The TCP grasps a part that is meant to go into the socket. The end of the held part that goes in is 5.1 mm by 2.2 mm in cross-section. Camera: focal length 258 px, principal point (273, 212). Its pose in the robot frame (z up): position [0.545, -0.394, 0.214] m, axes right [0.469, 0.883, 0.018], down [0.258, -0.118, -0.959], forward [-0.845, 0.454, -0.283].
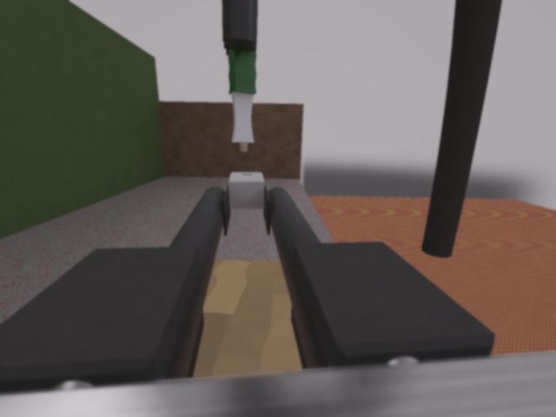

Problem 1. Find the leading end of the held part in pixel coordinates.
(243, 151)

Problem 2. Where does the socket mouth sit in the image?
(247, 174)

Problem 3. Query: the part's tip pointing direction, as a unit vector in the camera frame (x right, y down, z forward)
[-0.02, 0.97, 0.26]

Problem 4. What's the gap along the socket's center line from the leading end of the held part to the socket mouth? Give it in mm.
12.1 mm

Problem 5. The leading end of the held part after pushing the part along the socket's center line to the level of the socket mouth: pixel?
(243, 171)

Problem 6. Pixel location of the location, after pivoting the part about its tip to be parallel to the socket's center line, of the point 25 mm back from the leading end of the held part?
(242, 105)

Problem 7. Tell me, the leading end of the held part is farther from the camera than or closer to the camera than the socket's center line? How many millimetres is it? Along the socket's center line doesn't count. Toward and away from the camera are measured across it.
Hard to tell from this view: probably between 4.0 mm farther and 15.0 mm farther. I'd look again from closer, or from another side.

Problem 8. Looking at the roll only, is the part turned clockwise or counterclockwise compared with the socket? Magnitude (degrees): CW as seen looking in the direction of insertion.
Hard to tell from this view: probably between 8° clockwise and 45° counterclockwise. I'd look again from closer, or from another side.

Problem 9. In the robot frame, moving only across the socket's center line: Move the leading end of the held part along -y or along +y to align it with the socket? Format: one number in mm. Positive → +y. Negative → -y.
-0.8

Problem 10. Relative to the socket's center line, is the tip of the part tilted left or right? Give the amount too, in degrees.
0°

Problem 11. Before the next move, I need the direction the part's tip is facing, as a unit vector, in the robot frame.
[0.02, -0.01, -1.00]

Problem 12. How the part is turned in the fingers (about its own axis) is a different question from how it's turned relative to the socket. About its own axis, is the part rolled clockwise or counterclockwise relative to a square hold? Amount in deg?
Can't tell exactly from this view: somewhere between 1° counterclockwise and 55° counterclockwise. I'd look again from closer, or from another side.

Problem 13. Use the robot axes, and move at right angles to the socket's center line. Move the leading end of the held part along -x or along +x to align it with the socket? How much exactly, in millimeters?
7.6 mm +x

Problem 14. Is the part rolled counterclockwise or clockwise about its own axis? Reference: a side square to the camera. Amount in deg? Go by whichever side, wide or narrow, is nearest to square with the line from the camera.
Can't tell exactly from this view: somewhere between 10° clockwise and 43° counterclockwise. I'd look again from closer, or from another side.

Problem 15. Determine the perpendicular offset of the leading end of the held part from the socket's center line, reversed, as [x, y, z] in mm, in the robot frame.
[7.6, -0.8, -0.6]
